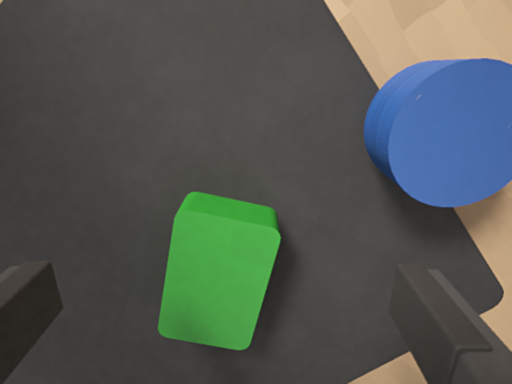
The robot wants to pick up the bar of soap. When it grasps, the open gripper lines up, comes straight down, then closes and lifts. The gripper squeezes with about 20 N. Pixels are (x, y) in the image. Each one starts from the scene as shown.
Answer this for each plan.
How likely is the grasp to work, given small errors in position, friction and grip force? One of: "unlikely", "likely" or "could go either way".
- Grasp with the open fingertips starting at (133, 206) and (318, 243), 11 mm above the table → likely
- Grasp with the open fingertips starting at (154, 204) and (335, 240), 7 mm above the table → likely
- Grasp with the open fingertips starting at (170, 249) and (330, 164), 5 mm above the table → unlikely
